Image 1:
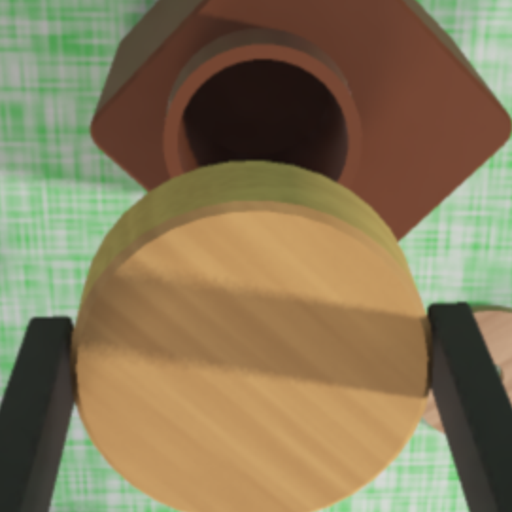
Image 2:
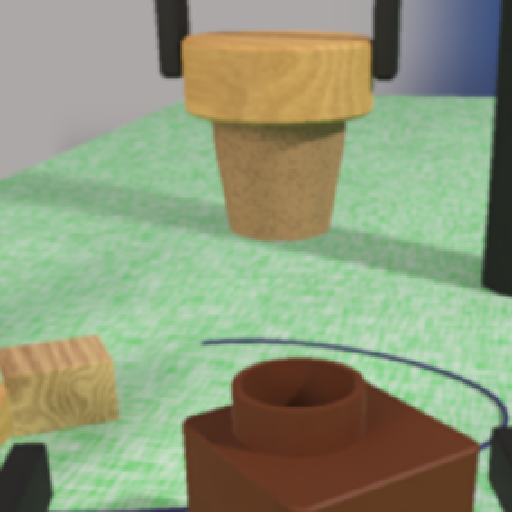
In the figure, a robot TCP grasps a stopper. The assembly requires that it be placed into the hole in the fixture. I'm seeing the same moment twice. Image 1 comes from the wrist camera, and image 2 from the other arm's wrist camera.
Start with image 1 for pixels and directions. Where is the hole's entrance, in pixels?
[263, 144]

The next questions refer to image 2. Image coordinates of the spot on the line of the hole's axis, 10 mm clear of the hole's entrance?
[298, 350]

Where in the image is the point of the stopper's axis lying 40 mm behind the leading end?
[278, 63]

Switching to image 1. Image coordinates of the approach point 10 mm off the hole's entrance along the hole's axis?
[264, 160]

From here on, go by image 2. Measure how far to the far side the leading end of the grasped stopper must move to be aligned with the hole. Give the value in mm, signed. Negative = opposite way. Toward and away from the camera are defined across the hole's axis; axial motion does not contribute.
0.8

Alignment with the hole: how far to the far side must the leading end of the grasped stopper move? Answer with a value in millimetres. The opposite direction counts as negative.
0.8

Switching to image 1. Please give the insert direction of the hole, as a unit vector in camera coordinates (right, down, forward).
[-0.05, -0.44, 0.90]

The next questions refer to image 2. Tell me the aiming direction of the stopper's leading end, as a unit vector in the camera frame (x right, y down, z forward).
[0.00, 0.88, 0.47]

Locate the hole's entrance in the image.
[298, 382]

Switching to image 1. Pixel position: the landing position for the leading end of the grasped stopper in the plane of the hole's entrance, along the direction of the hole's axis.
[241, 153]

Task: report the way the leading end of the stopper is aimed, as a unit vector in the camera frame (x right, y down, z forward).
[-0.06, -0.44, 0.89]

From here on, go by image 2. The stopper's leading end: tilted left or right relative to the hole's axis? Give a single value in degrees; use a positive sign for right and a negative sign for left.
-1

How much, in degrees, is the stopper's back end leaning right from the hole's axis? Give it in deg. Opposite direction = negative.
1

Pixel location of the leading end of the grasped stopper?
[279, 227]

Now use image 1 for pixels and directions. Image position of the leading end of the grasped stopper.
[244, 240]

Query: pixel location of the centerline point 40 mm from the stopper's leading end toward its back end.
[252, 355]

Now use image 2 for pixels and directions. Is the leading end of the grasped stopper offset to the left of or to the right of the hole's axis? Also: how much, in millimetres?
left, 4.5 mm

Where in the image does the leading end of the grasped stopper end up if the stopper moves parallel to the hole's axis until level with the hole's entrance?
[282, 384]

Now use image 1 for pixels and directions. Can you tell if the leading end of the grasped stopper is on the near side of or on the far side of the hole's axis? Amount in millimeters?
far side, 1.5 mm

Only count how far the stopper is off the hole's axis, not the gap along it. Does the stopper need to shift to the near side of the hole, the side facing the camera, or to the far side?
near

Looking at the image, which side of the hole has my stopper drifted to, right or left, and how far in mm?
Left, 4.4 mm

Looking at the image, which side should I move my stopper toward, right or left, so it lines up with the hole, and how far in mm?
Right, 4.4 mm
